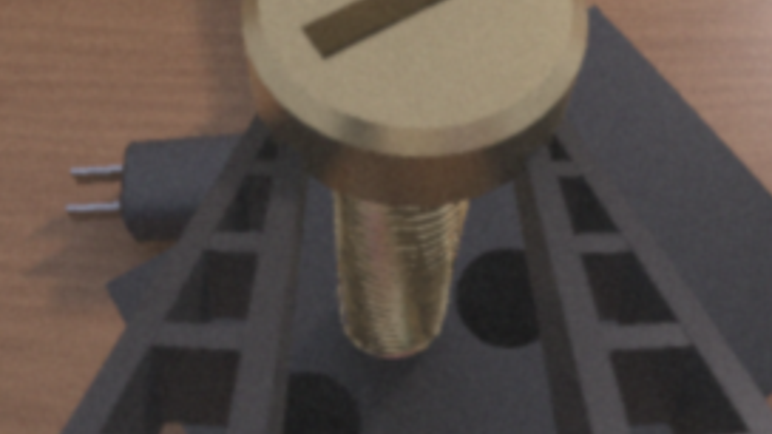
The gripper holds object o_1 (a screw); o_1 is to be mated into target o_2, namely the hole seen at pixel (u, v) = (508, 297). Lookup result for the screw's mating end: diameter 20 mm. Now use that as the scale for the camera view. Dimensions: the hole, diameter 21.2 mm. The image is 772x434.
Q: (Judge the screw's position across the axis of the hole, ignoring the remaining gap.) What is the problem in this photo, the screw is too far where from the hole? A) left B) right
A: A
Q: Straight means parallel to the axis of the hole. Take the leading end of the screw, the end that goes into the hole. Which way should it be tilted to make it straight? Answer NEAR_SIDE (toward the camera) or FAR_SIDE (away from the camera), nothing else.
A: FAR_SIDE
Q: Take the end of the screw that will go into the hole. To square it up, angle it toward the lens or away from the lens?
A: Away from the lens
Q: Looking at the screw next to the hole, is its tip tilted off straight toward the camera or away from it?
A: Its tip is tilted off toward the camera.
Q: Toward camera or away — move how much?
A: 8.5 mm away from the camera.
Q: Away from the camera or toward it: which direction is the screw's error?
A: Toward the camera.
